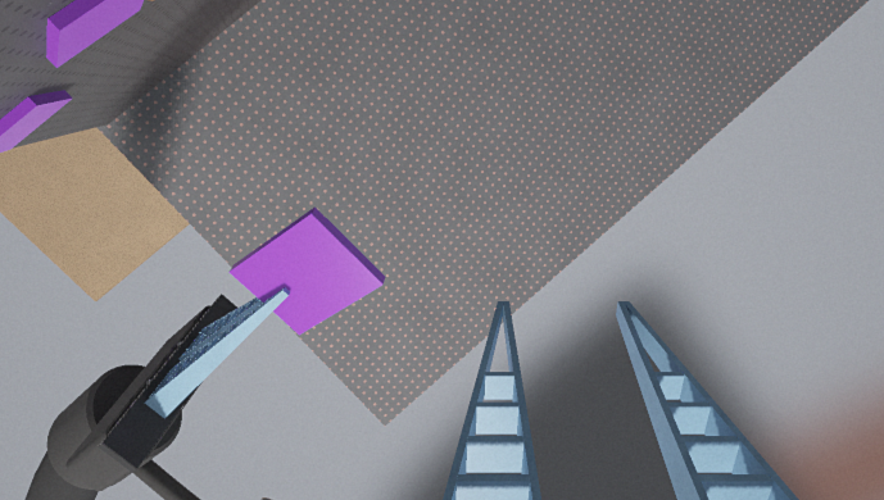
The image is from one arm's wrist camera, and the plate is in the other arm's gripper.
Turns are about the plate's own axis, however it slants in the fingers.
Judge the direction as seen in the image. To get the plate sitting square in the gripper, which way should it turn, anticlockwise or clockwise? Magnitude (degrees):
clockwise, 5°
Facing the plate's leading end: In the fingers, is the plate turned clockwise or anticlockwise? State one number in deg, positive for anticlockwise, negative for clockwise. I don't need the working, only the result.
5
